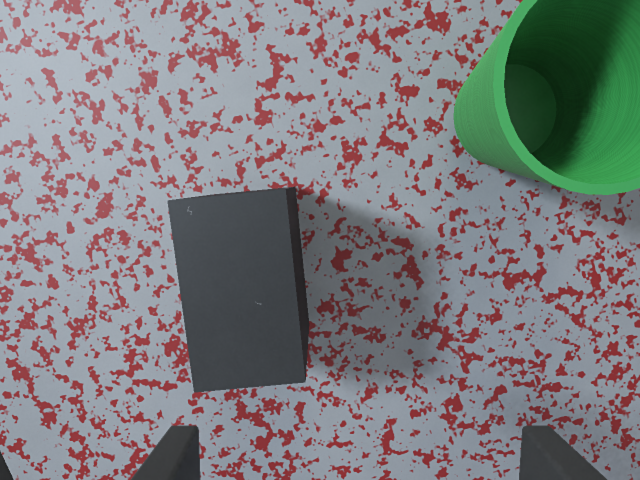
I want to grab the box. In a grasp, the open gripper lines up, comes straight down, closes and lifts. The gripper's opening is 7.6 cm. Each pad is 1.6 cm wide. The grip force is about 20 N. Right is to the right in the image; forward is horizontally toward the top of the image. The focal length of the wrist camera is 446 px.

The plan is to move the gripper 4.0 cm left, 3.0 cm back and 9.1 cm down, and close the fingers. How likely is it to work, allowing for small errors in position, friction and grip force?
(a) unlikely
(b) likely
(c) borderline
a
